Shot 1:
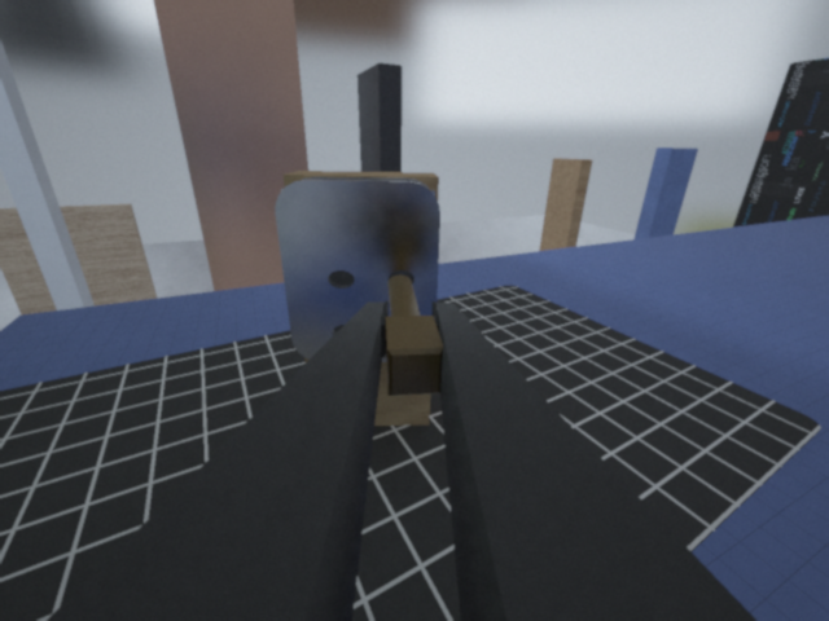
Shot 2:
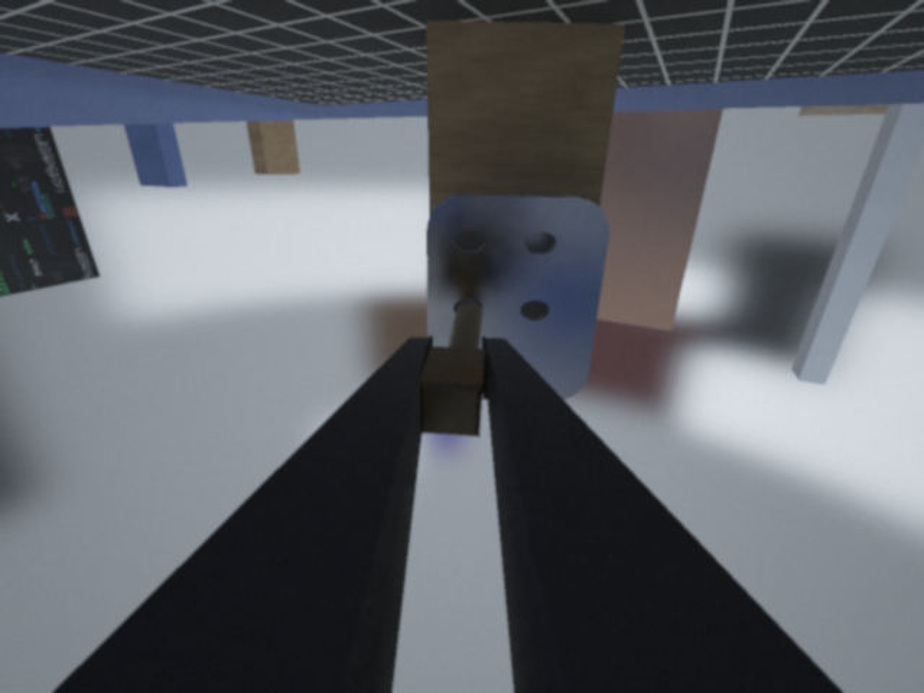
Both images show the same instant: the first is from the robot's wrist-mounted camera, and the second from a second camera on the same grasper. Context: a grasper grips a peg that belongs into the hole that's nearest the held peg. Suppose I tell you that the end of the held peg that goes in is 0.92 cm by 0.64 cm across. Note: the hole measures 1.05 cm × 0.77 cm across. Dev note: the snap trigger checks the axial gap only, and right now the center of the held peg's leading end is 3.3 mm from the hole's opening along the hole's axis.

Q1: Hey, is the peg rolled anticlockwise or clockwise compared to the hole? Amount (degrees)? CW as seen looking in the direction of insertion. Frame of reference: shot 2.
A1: 0 degrees

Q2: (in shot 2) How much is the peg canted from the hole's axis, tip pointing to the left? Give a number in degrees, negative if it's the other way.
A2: -4

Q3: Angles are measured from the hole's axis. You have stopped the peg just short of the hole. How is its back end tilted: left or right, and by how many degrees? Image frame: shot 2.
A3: Left, 4°
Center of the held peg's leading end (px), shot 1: [399, 282]
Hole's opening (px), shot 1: [401, 279]
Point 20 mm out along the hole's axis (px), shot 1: [401, 299]
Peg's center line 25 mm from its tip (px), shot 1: [404, 309]
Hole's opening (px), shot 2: [468, 308]
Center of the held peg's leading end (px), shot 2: [469, 311]
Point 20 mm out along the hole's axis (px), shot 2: [467, 330]
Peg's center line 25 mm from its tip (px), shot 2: [464, 340]
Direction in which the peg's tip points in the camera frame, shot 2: [0.08, -0.38, 0.92]
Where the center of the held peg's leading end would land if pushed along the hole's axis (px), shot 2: [470, 308]
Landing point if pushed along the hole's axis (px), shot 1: [399, 280]
